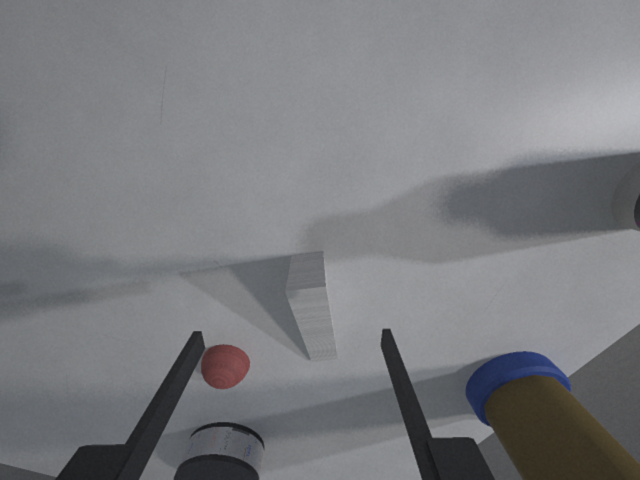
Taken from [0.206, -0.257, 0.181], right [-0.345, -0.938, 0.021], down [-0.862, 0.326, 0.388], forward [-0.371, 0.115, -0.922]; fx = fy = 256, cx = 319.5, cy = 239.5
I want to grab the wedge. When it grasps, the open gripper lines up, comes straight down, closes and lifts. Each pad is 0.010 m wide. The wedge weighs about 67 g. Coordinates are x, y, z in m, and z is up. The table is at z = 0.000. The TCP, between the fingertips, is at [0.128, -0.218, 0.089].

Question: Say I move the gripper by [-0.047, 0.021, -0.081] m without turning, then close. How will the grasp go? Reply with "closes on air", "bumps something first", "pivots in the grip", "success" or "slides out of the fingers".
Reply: success

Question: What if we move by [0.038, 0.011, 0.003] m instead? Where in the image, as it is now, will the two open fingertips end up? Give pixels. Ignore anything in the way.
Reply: [128, 282] and [332, 281]

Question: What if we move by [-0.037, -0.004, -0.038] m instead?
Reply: [262, 333] and [387, 332]

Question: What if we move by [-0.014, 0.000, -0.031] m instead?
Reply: [237, 316] and [374, 315]

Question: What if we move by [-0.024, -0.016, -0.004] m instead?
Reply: [261, 357] and [422, 355]
